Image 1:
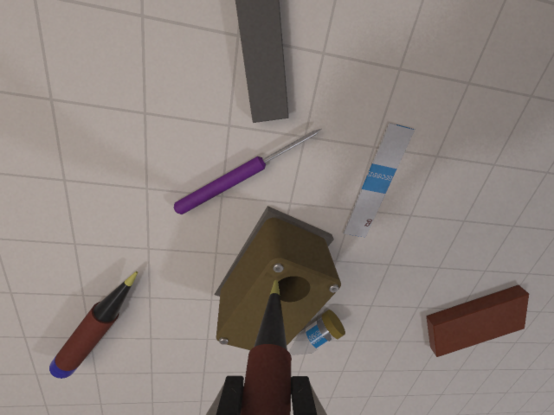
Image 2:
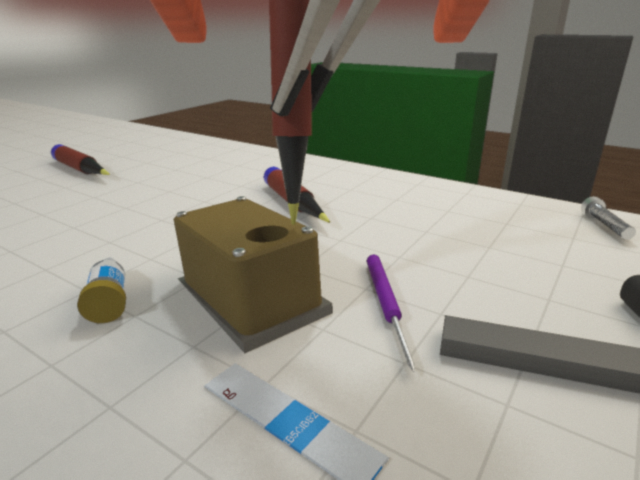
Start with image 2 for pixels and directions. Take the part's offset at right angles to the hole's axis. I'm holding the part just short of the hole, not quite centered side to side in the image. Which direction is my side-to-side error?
Rightward.

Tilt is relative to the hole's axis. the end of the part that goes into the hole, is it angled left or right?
left

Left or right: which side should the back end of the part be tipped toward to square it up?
Left

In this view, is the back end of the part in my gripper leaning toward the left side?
No

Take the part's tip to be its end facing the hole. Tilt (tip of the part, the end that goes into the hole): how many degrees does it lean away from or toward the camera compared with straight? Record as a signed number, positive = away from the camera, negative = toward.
-7°

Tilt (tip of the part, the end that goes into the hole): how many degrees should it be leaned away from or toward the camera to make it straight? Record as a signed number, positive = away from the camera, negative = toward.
7°

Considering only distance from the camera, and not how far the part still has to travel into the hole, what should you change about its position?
Move it closer to the camera
